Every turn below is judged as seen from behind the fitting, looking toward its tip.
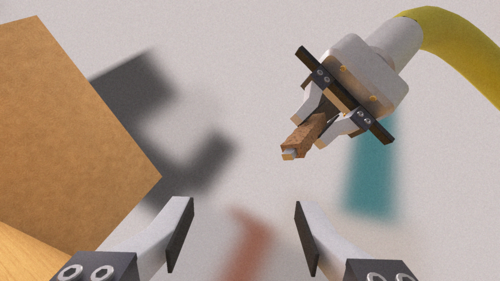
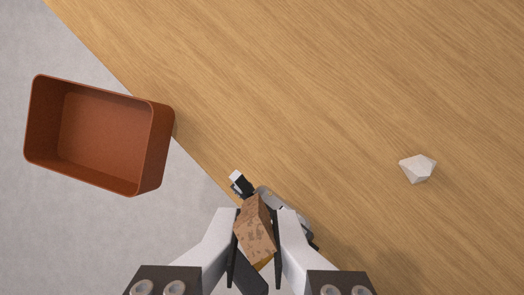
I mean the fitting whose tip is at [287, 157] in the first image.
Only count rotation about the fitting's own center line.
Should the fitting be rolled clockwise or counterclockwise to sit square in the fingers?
Clockwise
